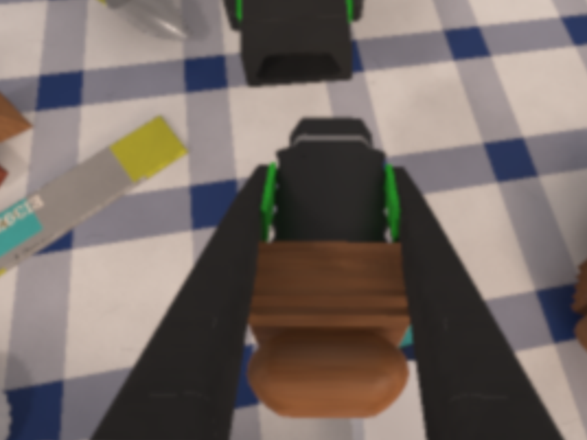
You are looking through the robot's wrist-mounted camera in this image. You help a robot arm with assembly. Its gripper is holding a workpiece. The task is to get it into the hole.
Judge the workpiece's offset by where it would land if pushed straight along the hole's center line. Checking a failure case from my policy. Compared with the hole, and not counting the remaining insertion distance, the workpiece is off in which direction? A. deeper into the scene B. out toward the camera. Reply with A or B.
B
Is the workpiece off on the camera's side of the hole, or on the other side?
the camera's side
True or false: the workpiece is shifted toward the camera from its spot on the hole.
True
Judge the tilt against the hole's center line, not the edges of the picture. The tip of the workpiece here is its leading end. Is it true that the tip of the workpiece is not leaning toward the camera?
No
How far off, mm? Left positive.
-7.8 mm
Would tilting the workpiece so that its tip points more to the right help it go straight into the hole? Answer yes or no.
no
